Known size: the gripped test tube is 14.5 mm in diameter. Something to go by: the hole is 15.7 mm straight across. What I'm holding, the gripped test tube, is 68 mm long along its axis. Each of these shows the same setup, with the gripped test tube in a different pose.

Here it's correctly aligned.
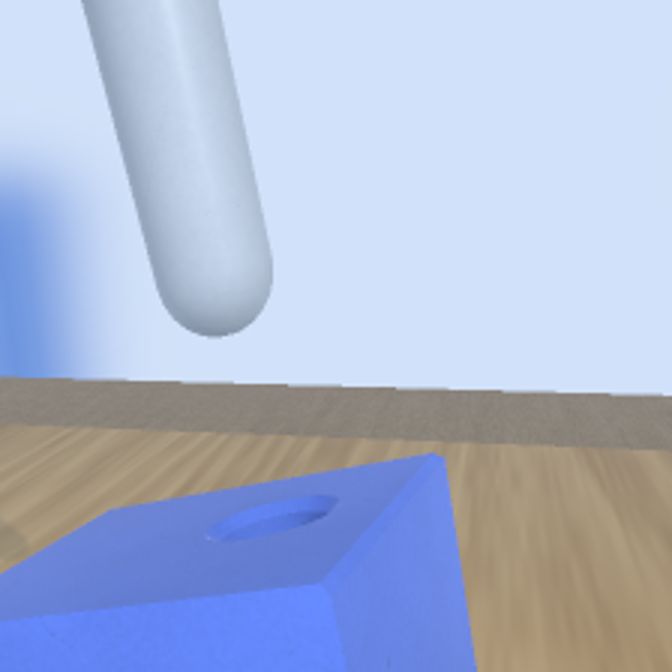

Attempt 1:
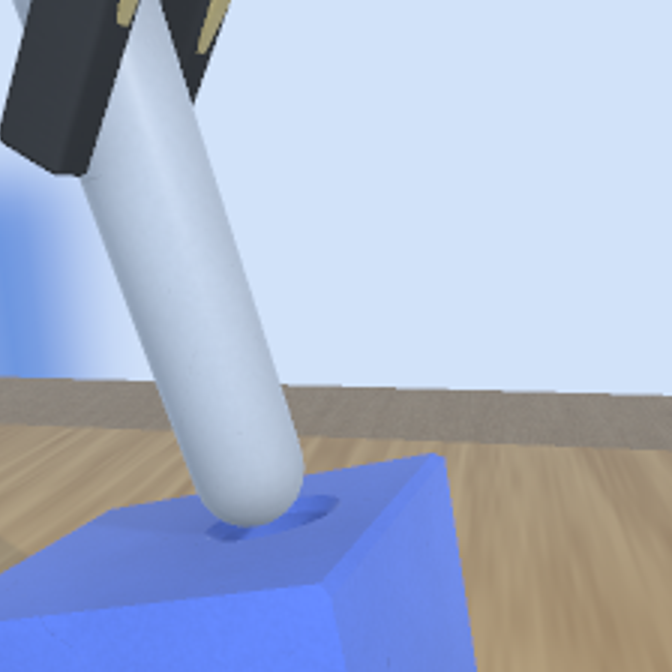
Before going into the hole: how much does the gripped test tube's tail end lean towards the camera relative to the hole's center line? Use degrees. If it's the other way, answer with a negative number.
2
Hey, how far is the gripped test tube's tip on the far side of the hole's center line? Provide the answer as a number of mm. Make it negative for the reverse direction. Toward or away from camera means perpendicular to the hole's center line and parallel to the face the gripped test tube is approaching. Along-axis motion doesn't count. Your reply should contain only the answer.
-3
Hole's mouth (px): (272, 517)
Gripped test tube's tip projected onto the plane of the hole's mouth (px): (266, 523)

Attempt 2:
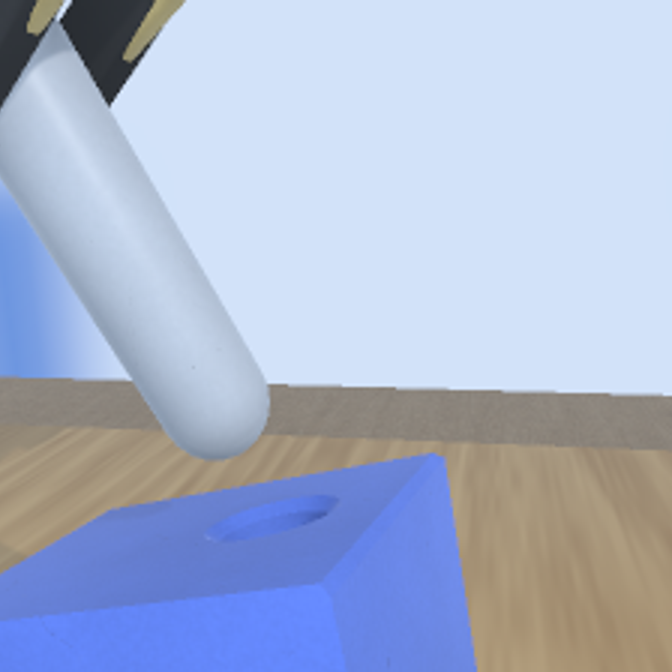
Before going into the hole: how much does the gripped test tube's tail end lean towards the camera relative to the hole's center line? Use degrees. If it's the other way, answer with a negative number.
5
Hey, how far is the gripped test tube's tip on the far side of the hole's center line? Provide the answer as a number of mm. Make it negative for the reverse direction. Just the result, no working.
1
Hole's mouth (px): (272, 517)
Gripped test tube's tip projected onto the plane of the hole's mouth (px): (259, 518)

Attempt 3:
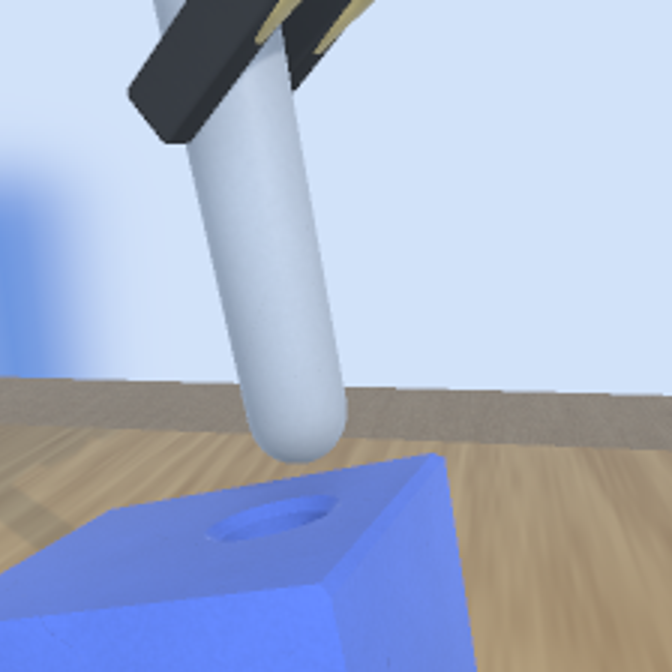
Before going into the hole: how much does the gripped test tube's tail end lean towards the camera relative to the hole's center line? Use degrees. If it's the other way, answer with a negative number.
3
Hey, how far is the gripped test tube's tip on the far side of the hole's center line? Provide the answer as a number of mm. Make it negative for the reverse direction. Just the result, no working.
16
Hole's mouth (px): (272, 517)
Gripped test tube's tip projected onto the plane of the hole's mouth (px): (311, 483)

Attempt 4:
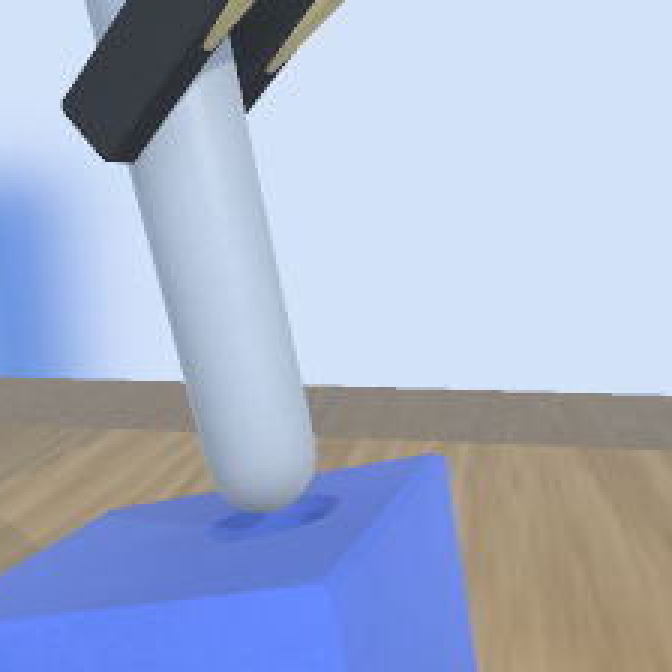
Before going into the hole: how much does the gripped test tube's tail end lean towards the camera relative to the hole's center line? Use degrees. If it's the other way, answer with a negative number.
0
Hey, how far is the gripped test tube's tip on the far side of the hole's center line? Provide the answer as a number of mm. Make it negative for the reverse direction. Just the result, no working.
0
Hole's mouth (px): (272, 517)
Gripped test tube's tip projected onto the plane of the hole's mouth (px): (275, 516)

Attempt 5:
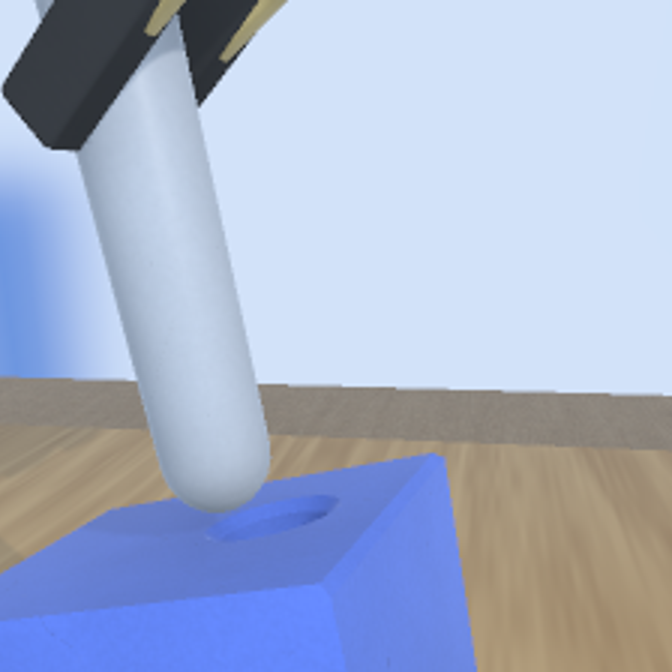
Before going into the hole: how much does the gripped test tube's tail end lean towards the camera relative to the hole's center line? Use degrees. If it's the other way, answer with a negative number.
0
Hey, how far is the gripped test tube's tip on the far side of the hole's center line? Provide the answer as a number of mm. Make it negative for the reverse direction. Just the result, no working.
-2
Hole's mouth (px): (272, 517)
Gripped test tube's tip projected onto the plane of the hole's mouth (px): (233, 530)

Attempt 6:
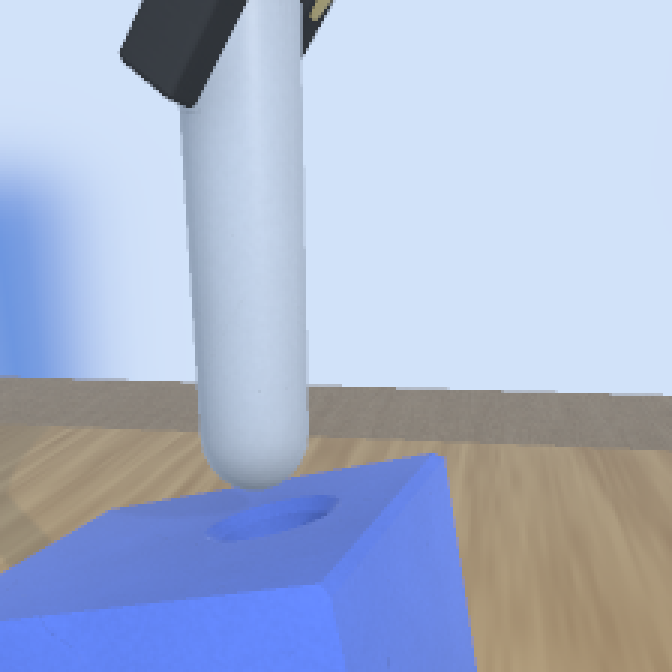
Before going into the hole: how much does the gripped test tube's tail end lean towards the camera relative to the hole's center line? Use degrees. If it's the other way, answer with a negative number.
-1
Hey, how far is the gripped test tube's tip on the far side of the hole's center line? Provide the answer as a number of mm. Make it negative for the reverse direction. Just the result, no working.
3
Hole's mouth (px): (272, 517)
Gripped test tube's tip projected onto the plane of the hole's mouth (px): (262, 515)

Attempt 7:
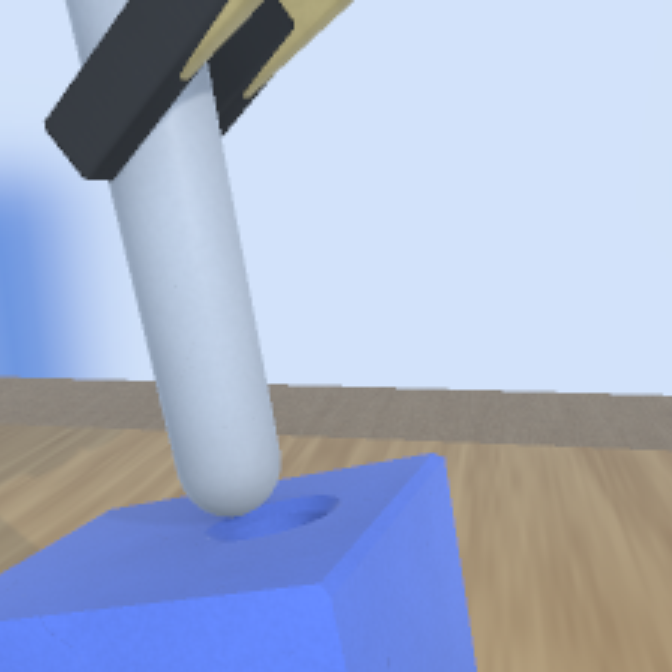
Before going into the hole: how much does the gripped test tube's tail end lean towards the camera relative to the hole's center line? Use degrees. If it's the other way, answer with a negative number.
1
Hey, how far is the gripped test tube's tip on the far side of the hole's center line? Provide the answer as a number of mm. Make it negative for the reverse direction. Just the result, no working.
6
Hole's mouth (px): (272, 517)
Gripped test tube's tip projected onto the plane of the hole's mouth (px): (239, 516)
